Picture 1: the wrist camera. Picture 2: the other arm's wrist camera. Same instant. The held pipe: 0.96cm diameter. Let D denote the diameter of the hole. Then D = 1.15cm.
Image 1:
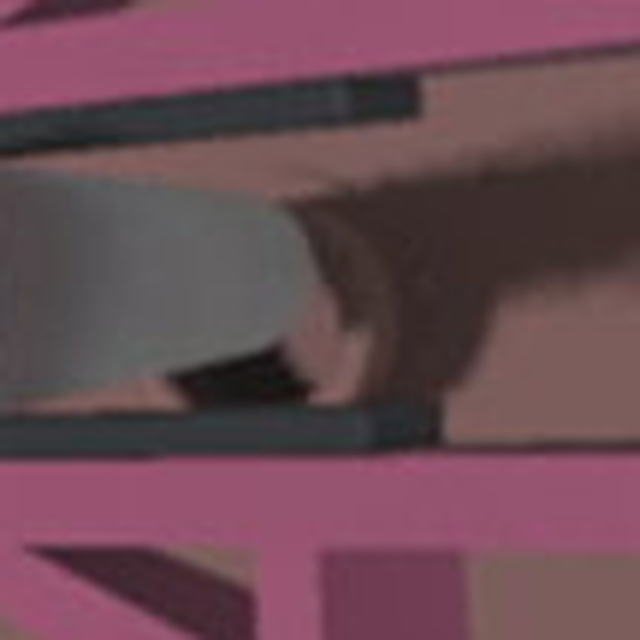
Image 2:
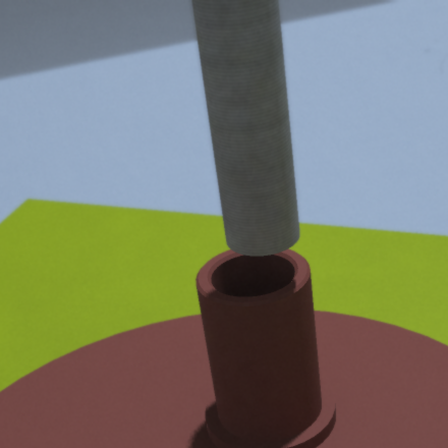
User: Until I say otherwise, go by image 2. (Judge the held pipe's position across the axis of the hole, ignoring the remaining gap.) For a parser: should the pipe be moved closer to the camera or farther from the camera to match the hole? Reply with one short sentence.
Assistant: It should be moved farther from the camera.
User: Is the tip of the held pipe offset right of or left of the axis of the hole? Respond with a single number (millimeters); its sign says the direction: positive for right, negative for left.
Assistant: +2
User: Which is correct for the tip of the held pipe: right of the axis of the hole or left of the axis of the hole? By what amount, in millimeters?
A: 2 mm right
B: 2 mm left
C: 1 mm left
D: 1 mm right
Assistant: A
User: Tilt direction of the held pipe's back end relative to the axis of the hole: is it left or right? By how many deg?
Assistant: 0 degrees
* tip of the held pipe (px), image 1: (233, 272)
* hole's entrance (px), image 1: (245, 328)
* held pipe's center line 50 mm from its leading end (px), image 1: (129, 278)
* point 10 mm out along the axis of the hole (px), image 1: (228, 331)
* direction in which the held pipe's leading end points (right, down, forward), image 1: [0.11, 0.08, 0.99]
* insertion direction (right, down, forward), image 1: [0.11, 0.08, 0.99]
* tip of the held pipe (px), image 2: (263, 237)
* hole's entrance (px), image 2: (252, 272)
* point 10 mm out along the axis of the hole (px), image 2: (244, 205)
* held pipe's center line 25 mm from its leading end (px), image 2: (240, 43)
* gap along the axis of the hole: 7 mm
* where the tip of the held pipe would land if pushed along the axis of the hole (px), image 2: (268, 281)
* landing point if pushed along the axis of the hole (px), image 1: (244, 271)
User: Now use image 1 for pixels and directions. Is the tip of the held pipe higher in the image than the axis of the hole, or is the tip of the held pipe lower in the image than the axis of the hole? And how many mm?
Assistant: higher, 3 mm
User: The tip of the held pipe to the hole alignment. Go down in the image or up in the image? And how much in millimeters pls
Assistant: down, 3 mm
